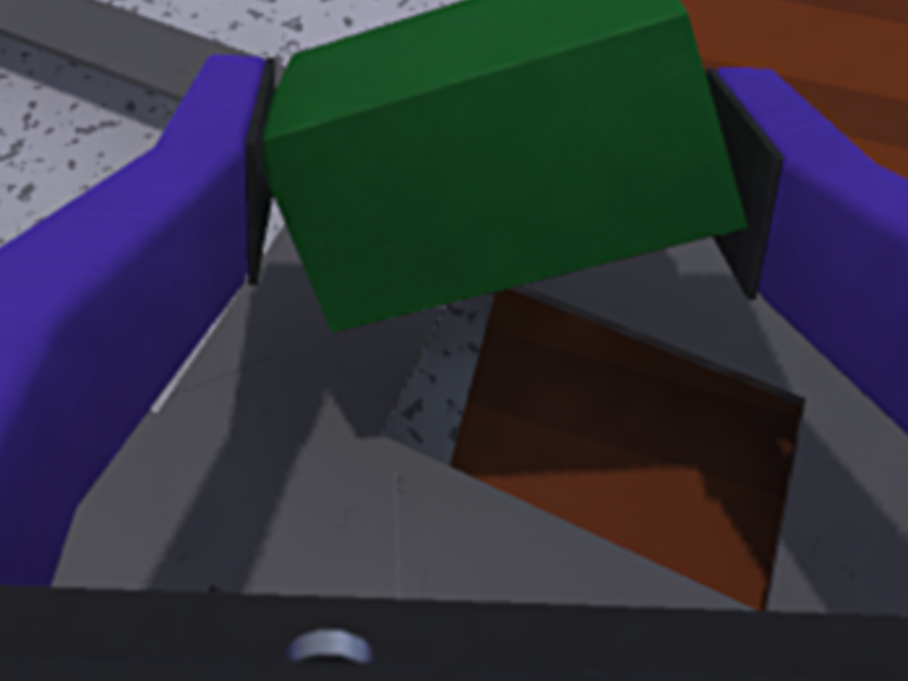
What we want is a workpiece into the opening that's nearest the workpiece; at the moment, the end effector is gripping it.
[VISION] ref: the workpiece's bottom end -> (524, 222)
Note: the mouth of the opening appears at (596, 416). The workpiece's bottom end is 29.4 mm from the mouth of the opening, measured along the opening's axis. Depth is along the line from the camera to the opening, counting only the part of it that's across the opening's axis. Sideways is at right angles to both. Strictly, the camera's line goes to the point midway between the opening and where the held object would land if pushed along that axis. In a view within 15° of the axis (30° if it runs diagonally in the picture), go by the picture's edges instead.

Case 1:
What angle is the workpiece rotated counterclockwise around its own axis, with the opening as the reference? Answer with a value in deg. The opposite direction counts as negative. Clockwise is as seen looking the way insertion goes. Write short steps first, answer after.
Across its leading end, its midline runs from (348, 269) to (714, 171)
Matched to the opening, that would run from (369, 227) to (715, 216)
So it's rolled about 25° counterclockwise
=> 25

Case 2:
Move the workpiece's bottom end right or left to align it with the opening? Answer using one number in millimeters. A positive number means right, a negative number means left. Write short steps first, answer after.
Leading end at (524, 222), opening at (596, 416)
Gap along the axis ≈ 29.4 mm
Pushed straight in, it lands at (500, 344)
Its miss has a component of 110.4 px left
Scale that way ≈ 7.15 px/mm
Offset = 110.4 / 7.15 = 15.4 mm
=> 15.4

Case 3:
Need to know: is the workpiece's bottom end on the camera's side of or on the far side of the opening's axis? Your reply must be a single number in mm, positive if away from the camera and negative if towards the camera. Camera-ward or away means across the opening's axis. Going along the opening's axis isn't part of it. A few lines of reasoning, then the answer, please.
Leading end at (524, 222), opening at (596, 416)
Gap along the axis ≈ 29.4 mm
Pushed straight in, it lands at (500, 344)
Its miss has a component of 38.3 px away from the camera
Scale that way ≈ 6.09 px/mm
Offset = 38.3 / 6.09 = 6.3 mm
=> 6.3

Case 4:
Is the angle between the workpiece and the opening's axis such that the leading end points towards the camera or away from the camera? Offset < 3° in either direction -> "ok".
Towards

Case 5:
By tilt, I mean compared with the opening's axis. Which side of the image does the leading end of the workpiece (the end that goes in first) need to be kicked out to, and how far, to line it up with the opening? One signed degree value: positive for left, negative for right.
28°

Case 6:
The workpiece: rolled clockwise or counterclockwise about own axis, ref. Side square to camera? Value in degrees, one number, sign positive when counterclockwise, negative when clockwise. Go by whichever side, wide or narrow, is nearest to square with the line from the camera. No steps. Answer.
-6

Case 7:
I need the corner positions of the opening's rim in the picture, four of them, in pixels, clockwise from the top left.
(465, 262), (806, 398), (766, 615), (380, 434)

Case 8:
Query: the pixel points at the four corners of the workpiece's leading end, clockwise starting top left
(357, 217), (690, 125), (743, 229), (336, 332)

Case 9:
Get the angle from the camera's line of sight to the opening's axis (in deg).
30°

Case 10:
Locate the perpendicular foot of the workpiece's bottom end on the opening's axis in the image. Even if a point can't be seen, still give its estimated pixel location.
(636, 297)
